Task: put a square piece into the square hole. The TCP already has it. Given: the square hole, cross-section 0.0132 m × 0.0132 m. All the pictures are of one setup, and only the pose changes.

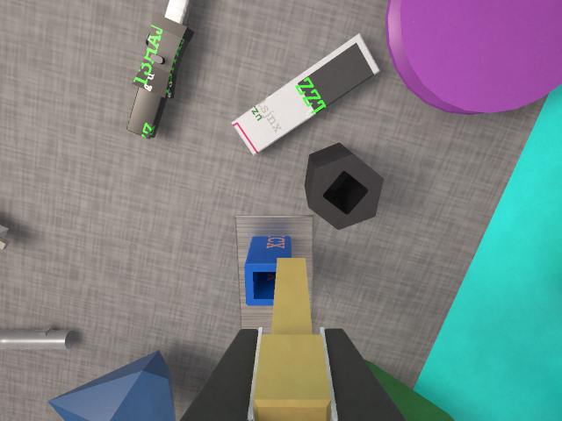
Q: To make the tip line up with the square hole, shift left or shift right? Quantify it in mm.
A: left, 9.5 mm
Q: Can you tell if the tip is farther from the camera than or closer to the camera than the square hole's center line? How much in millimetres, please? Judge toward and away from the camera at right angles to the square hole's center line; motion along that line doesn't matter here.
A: closer, 9.4 mm
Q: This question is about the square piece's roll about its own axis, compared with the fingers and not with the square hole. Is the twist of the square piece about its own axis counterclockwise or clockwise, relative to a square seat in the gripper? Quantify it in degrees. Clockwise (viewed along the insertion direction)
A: 0 degrees
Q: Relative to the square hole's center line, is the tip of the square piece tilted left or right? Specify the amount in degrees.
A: 0 degrees
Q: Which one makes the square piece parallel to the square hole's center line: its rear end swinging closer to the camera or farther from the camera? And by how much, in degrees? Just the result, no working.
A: 0 degrees
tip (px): (291,270)
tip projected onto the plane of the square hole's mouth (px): (291,267)
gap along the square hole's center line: 3.3 mm

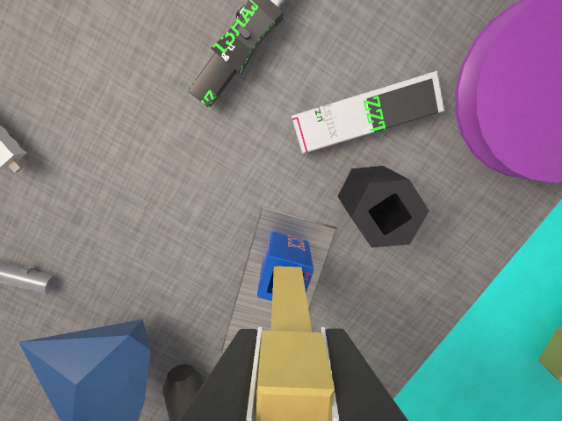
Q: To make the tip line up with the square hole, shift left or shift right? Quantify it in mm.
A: left, 0.8 mm
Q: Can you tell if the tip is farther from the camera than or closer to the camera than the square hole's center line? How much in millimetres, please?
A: closer, 3.1 mm
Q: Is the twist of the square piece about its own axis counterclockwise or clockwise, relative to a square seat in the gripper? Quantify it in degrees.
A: clockwise, 4 degrees
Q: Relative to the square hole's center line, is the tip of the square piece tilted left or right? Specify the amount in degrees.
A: left, 1 degree
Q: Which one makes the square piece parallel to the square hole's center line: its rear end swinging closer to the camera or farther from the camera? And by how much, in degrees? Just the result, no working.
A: farther, 3 degrees
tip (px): (287,279)
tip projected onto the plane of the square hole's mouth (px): (287,276)
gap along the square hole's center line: 3.2 mm

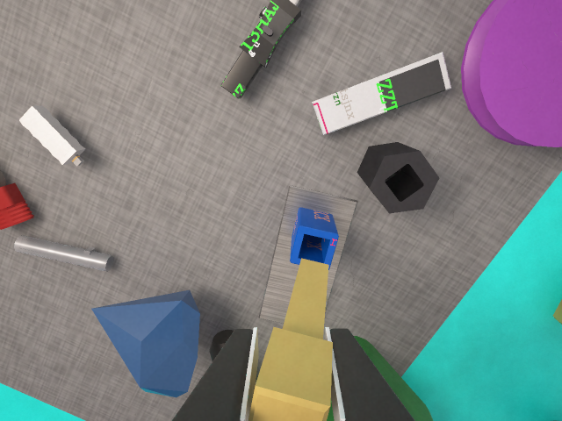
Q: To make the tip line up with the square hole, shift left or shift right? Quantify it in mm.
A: right, 1.7 mm
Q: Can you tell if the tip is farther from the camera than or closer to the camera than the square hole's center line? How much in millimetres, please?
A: closer, 0.7 mm
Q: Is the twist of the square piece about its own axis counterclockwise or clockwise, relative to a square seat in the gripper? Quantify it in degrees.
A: clockwise, 12 degrees
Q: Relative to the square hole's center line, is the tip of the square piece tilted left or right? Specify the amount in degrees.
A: right, 6 degrees
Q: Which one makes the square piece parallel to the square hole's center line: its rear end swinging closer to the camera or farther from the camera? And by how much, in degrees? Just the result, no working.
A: farther, 2 degrees
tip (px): (312,273)
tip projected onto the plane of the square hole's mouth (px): (310,248)
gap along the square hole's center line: 28.5 mm

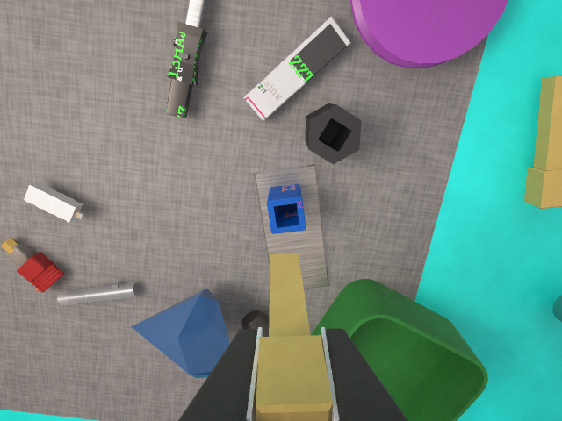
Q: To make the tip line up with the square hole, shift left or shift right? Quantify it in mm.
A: right, 1.0 mm
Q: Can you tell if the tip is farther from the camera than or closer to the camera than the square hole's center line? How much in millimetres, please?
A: farther, 2.5 mm
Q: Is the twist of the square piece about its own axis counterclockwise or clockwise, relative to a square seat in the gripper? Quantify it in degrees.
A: 0 degrees
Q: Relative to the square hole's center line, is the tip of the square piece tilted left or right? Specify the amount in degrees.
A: left, 2 degrees
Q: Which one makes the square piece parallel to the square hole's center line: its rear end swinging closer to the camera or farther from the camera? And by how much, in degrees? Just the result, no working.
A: closer, 2 degrees
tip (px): (284,266)
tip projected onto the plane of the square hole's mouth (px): (284,219)
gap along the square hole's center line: 60.7 mm
